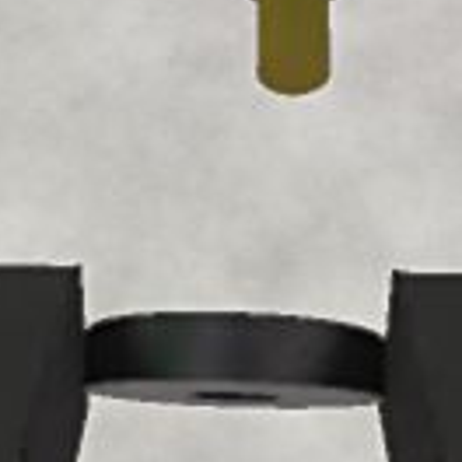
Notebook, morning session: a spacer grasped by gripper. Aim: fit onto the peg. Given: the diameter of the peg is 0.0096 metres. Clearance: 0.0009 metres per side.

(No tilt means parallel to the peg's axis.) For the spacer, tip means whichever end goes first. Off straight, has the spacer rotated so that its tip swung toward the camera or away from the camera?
Toward the camera
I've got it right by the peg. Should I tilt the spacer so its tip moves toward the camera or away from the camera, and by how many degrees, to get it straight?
Tip away from the camera, 16°
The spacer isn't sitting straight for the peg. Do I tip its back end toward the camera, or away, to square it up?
Toward
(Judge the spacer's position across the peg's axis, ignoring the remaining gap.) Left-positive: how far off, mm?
6.9 mm
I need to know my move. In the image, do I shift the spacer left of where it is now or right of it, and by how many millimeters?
Right of it, 6.9 mm
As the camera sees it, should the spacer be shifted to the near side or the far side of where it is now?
the near side
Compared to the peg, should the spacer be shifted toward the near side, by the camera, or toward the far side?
Toward the near side, 8.0 mm.
